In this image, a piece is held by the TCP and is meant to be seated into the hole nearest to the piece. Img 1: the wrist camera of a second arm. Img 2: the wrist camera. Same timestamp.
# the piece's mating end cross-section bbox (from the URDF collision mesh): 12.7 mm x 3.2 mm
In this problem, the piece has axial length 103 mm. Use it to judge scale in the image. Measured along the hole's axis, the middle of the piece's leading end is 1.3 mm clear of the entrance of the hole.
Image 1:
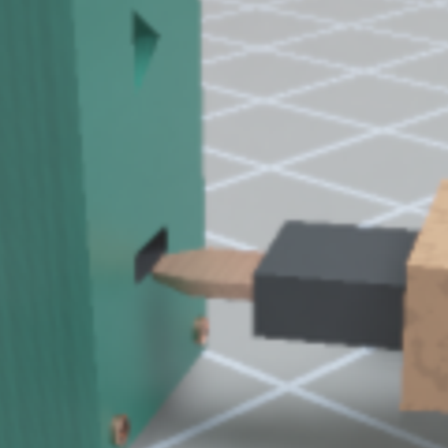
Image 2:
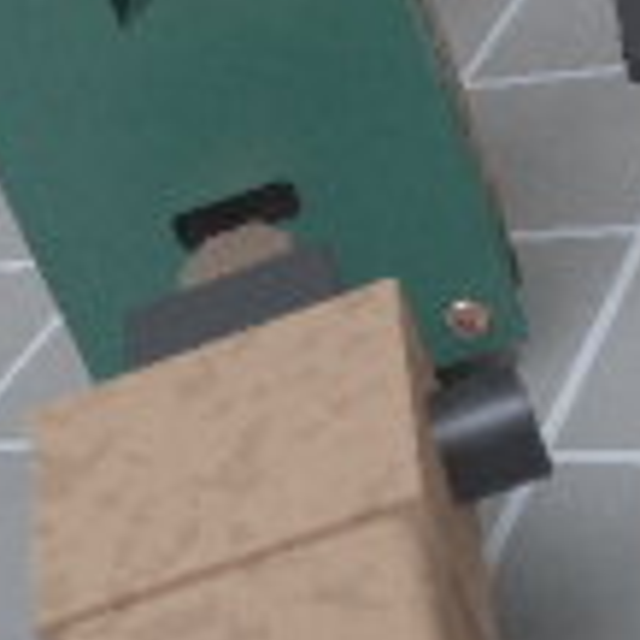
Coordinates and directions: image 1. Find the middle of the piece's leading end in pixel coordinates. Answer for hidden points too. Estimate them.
(158, 267)
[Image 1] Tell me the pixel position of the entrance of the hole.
(151, 255)
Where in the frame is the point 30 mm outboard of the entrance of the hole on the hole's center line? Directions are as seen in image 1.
(347, 275)
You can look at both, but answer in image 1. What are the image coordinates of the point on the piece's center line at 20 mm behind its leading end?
(288, 278)
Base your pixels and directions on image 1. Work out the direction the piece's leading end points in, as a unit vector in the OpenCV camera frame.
[-0.97, -0.12, 0.22]
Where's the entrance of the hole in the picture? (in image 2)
(236, 215)
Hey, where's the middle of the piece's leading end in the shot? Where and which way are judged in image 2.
(235, 235)
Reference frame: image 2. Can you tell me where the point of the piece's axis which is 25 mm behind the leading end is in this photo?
(245, 355)
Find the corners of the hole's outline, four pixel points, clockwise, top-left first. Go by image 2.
(167, 217), (290, 176), (306, 214), (183, 254)
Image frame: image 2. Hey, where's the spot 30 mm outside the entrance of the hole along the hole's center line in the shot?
(233, 365)
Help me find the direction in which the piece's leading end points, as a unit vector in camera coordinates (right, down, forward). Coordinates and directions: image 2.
[-0.02, -0.41, 0.91]
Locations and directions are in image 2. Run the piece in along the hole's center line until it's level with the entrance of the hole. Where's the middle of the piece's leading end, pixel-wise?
(235, 230)
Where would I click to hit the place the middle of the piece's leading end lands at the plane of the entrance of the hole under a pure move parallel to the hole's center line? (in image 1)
(150, 267)
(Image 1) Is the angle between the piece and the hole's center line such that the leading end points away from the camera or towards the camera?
towards
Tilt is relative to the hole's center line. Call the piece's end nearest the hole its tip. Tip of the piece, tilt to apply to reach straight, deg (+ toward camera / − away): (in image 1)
-3°
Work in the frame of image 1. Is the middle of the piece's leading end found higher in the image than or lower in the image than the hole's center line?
lower
